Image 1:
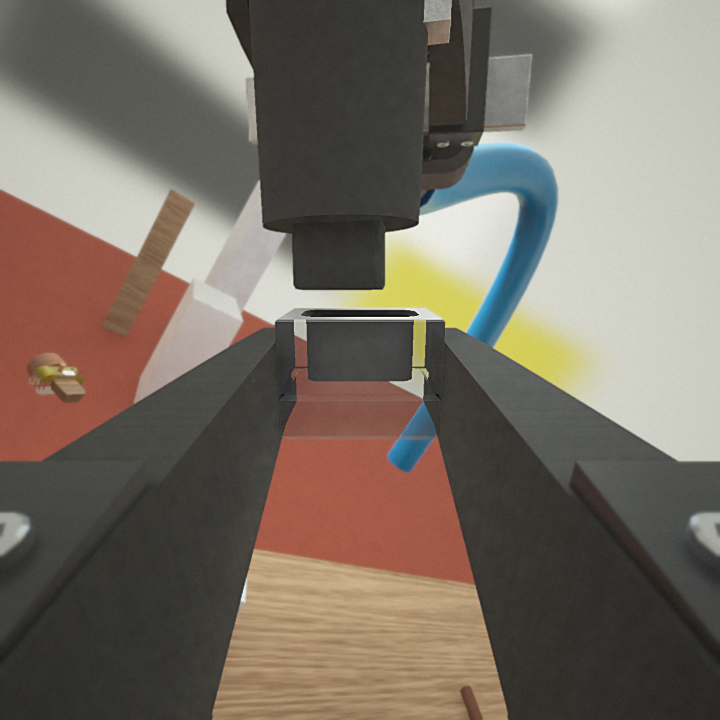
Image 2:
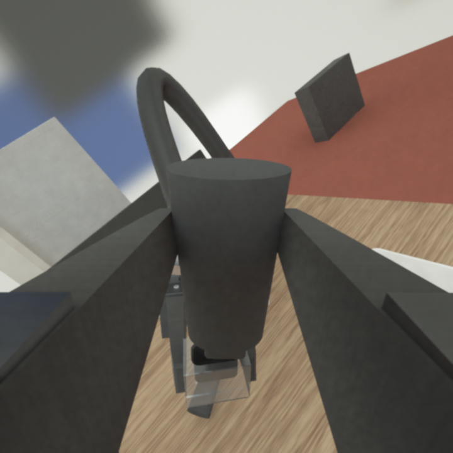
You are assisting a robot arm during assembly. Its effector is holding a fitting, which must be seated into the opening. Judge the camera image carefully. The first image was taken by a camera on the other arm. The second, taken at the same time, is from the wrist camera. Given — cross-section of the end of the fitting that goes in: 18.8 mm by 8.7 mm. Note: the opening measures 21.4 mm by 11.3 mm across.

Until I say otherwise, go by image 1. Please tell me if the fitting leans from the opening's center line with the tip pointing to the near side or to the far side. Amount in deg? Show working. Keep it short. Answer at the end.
Tip at (339, 289)
50 mm back along its center line: (338, 30)
If it were straight, that would be at (336, 12)
The difference has a component of 16.5 px to the far side
At about 3.17 px/mm, that's 16.5 / 3.17 = 5.2 mm
Its rear end leans asin(5.2 / 50) = 6° that way, so its tip points to the near side
=> 6° to the near side
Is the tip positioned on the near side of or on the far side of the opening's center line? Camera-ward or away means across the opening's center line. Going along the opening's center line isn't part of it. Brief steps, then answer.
Image 1: tip at (339, 289), opening at (360, 312)
Image 2: tip at (225, 350), opening at (215, 351)
Let g be the gap along the axis, d the offset away from image 1's camera, and s the offset to the right in image 1
s ≈ -4.1 mm
In image 1 it looks 4.9 mm out along the axis: 0.99 g + 0.12 d = 4.9
In image 2 it looks 0.0 mm out along the axis: 0.65 g - 0.76 d - 0.09 s = 0.0
Solving: g = 4.4 mm, d = 4.3 mm
=> Far side
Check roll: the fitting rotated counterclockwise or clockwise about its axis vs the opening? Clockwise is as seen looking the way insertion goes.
Clockwise
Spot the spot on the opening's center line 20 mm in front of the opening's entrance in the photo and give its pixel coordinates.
(360, 209)
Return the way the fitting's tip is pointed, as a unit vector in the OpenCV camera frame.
[0.00, 0.99, 0.13]
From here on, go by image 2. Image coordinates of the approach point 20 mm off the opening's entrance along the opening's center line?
(214, 319)
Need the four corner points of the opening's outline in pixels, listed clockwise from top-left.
(192, 344), (234, 338), (239, 358), (193, 364)
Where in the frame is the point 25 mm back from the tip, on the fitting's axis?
(225, 312)
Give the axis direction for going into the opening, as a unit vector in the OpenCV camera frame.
[0.00, 0.92, 0.39]
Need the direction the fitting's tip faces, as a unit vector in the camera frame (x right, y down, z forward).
[-0.01, 0.88, 0.48]
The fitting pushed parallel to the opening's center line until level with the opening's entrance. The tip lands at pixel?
(225, 357)
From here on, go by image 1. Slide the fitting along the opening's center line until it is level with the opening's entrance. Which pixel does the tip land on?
(340, 310)
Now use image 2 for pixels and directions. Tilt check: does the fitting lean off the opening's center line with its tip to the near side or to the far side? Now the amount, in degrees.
6° to the far side
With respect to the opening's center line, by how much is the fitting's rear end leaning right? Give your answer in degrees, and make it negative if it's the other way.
+1
